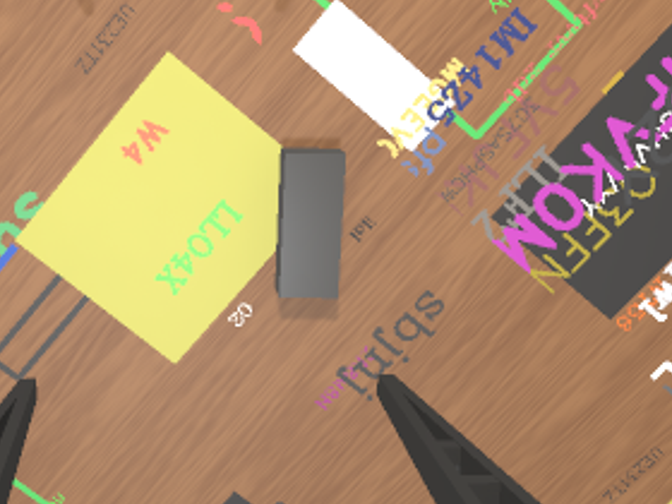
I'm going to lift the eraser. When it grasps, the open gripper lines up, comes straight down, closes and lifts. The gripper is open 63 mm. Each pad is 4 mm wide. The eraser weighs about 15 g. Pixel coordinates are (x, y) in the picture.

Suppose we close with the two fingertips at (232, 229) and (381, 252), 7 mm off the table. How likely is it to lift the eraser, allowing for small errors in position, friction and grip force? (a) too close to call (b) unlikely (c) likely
c
